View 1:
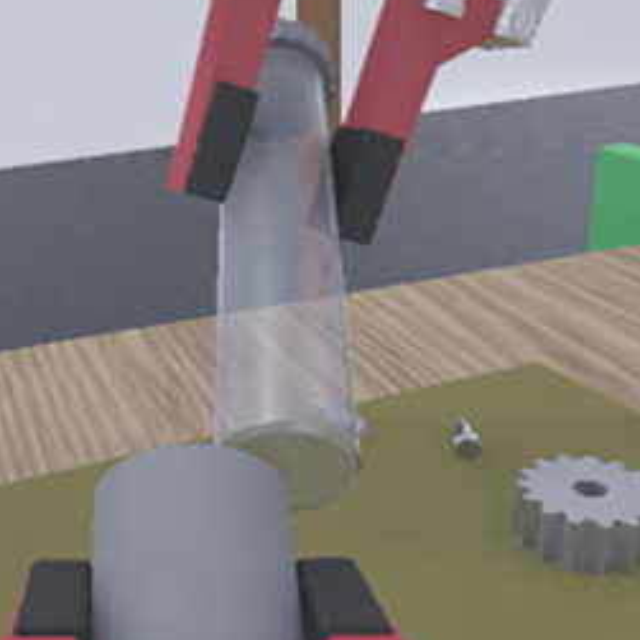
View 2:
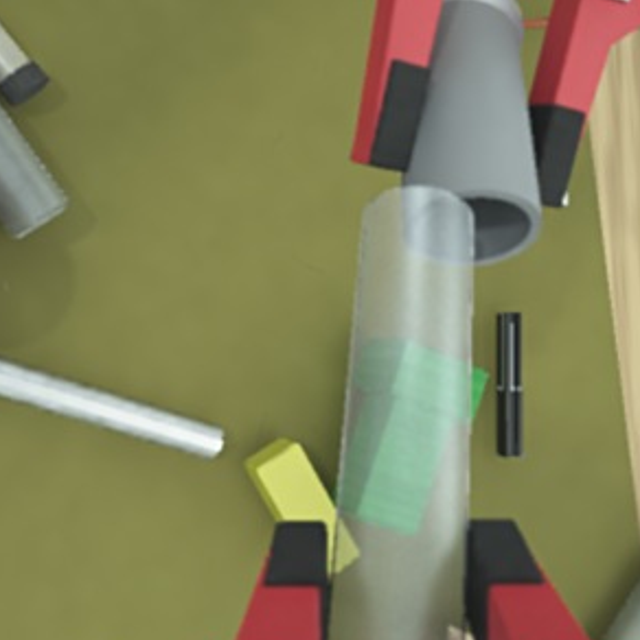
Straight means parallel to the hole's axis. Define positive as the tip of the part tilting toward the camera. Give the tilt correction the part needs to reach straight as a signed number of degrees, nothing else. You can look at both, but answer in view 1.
-3
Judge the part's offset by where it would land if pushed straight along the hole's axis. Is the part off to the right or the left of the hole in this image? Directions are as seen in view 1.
The right
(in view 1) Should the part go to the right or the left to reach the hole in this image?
The left
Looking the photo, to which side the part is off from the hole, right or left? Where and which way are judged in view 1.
Right
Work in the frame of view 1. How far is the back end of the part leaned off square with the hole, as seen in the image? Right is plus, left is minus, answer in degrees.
4°
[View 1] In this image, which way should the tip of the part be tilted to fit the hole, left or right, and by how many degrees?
Right, 4 degrees
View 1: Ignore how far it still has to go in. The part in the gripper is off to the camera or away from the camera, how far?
To the camera, 2 mm.
